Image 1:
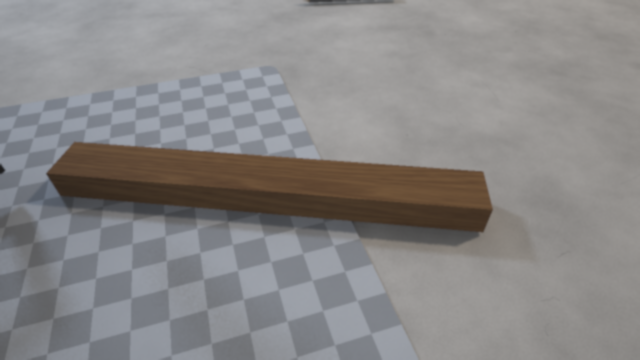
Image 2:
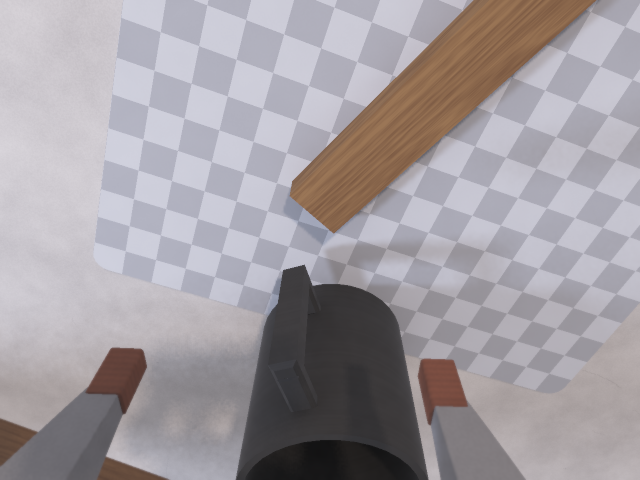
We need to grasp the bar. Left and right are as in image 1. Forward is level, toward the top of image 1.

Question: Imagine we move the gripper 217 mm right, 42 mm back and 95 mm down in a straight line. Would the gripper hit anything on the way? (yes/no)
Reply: no
